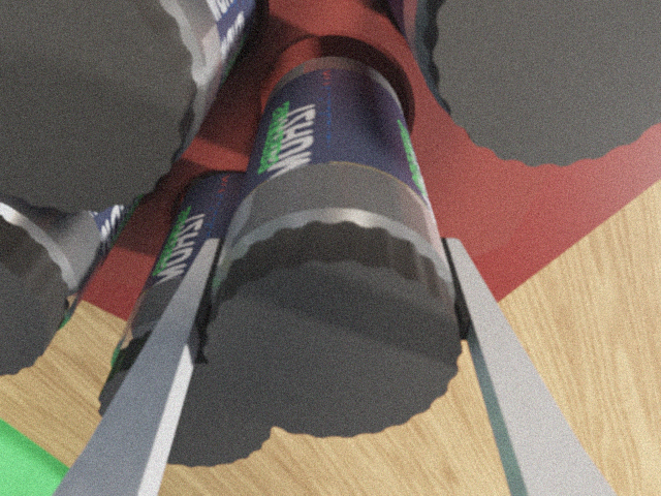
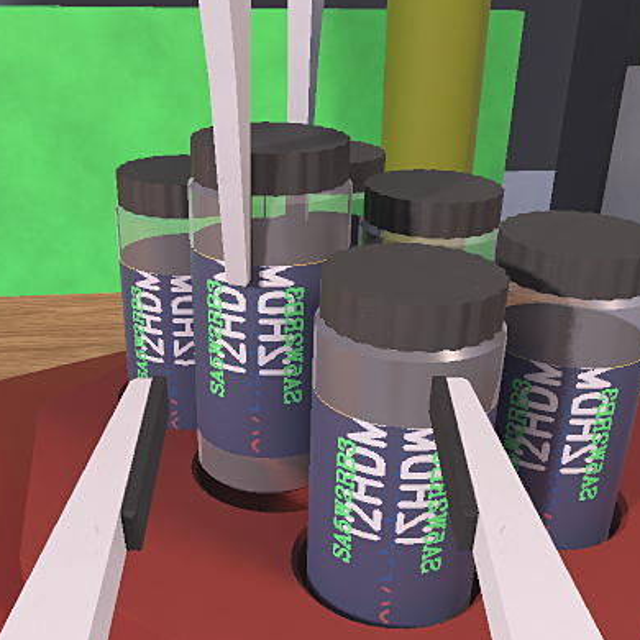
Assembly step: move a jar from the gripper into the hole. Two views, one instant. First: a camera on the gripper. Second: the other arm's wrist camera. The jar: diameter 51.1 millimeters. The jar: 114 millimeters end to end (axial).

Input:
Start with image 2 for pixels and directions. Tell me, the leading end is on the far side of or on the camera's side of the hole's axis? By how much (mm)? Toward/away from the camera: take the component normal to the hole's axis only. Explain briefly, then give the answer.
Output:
Image 2: leading end at (269, 457), hole at (275, 463)
Image 1: leading end at (332, 126), hole at (332, 117)
Let g be the gap along the axis, d the offset away from image 2's camera, and s the offset to the right in image 2
s ≈ -2.3 mm
In image 2 it looks 2.4 mm out along the axis: 0.85 g + 0.53 d = 2.4
In image 1 it looks 0.1 mm across the axis (right is positive): -0.95 d - 0.32 s = 0.1
Solving: g = 2.4 mm, d = 0.7 mm
So: Far side, 0.7 mm
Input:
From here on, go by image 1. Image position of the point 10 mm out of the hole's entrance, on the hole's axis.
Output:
(332, 128)
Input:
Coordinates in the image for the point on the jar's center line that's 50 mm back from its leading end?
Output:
(332, 194)
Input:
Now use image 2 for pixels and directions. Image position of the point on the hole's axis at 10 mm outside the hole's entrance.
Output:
(276, 440)
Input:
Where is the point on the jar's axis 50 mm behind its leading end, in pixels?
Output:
(269, 330)
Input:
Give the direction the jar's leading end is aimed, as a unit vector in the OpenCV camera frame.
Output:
[-0.02, 0.89, 0.46]
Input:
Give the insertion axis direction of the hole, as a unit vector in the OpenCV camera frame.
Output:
[-0.02, 0.89, 0.46]
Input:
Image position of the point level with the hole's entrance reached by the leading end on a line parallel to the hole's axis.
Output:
(269, 462)
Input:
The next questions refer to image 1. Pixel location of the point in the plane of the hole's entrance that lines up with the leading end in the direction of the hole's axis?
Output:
(332, 123)
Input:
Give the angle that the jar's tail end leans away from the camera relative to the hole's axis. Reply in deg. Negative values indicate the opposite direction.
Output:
0
